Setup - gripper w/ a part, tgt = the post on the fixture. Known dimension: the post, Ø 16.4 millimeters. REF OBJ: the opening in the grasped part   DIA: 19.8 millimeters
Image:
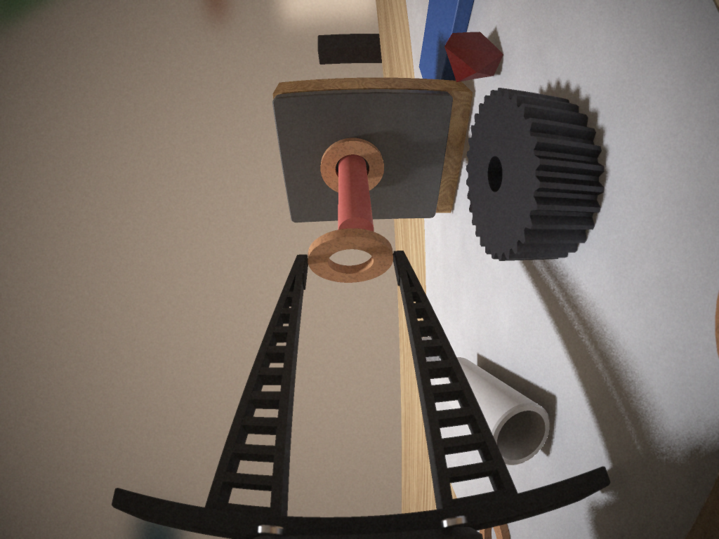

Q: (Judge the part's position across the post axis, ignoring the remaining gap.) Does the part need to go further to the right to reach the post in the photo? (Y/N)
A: Y

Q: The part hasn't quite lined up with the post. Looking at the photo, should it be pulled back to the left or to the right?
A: It should be pulled back to the right.

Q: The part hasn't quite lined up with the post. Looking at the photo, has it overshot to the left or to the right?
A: It has overshot to the left.

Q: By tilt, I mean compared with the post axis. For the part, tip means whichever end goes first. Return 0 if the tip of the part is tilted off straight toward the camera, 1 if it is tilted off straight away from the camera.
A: 0

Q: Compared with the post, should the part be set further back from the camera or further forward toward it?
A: Further forward
